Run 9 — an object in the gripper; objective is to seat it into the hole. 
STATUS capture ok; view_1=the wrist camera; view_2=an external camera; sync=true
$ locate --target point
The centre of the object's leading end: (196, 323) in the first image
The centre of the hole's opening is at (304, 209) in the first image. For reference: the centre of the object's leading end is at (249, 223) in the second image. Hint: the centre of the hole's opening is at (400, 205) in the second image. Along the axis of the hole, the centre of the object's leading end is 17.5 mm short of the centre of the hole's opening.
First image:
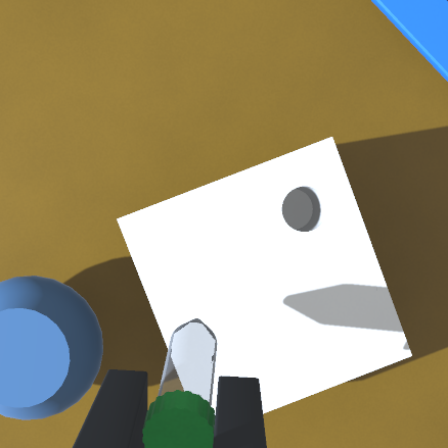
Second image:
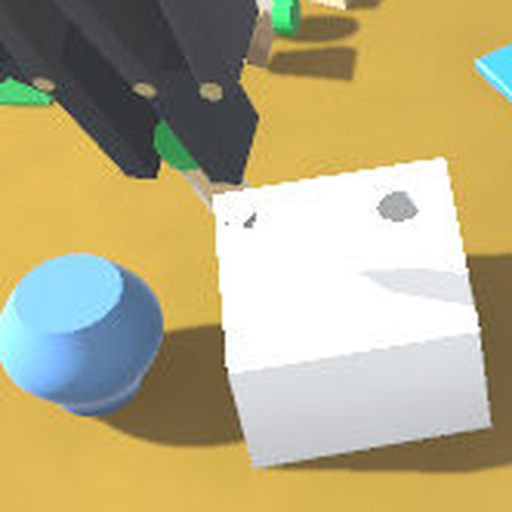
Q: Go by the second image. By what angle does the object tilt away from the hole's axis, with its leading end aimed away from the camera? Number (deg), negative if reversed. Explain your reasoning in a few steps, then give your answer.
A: Leading end at (249, 223)
20 mm back along its center line: (221, 186)
If it were straight, that would be at (236, 166)
The difference has a component of 14.0 px toward the camera
At about 2.75 px/mm, that's 14.0 / 2.75 = 5.1 mm
Its rear end leans asin(5.1 / 20) = 15° that way, so its leading end points away from the camera
Answer: +15

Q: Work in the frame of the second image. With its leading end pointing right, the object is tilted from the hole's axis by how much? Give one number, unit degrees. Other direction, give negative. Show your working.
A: Leading end at (249, 223)
20 mm back along its center line: (221, 186)
If it were straight, that would be at (236, 166)
The difference has a component of 18.0 px left
At about 4.17 px/mm, that's 18.0 / 4.17 = 4.3 mm
Its rear end leans asin(4.3 / 20) = 12° that way, so its leading end points right
Answer: +12

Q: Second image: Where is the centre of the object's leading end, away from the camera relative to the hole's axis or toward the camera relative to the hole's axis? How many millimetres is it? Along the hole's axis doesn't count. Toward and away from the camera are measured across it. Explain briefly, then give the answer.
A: Leading end at (249, 223), hole at (400, 205)
Gap along the axis ≈ 17.5 mm
Pushed straight in, it lands at (261, 271)
Its miss has a component of 38.5 px toward the camera
Scale that way ≈ 2.66 px/mm
Offset = 38.5 / 2.66 = 14.5 mm
Answer: 14.5 mm toward

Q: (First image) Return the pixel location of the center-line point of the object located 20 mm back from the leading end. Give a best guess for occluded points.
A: (190, 365)

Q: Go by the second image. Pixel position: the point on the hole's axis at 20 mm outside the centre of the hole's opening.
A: (391, 150)

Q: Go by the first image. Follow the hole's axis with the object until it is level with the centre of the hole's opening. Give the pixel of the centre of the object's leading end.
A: (195, 313)

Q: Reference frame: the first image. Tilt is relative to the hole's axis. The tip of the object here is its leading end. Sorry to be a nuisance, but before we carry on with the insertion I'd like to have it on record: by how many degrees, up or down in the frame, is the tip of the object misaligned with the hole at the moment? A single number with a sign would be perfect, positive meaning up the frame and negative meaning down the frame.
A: +19°

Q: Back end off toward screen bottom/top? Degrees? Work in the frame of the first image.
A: Toward screen bottom, 19°

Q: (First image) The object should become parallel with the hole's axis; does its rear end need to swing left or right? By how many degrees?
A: 6° right
